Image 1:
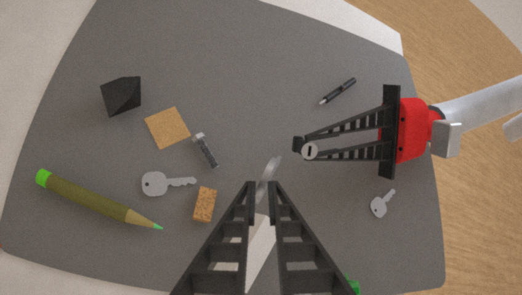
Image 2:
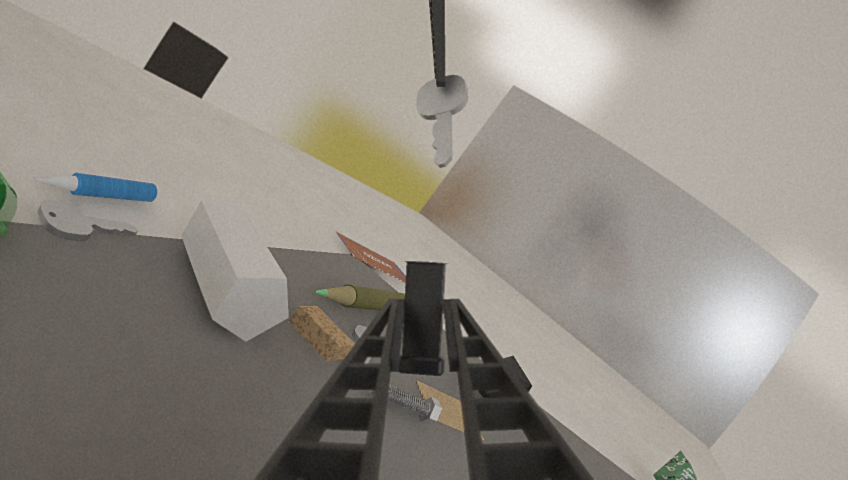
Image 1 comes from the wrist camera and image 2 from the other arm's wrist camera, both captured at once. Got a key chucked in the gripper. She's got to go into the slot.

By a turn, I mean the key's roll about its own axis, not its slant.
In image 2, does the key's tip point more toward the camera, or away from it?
toward

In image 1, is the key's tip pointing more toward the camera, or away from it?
away

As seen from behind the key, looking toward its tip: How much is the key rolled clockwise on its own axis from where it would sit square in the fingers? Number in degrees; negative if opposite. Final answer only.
22

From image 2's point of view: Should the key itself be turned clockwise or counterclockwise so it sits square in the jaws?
clockwise

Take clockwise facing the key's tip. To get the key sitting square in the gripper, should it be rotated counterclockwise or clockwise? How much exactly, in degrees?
22° clockwise
